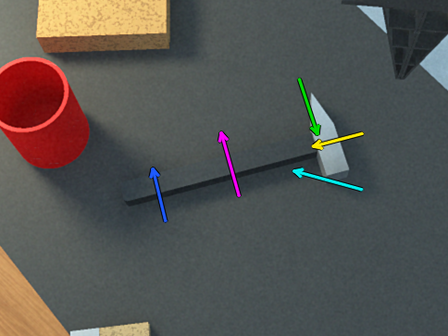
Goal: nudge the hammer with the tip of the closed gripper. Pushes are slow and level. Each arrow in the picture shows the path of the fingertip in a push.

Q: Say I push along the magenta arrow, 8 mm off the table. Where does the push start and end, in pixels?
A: From (238, 195) to (221, 133)

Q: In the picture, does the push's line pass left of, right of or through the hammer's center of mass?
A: Left of it

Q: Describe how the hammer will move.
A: It slides, and turns clockwise by about 30° (seen from above).
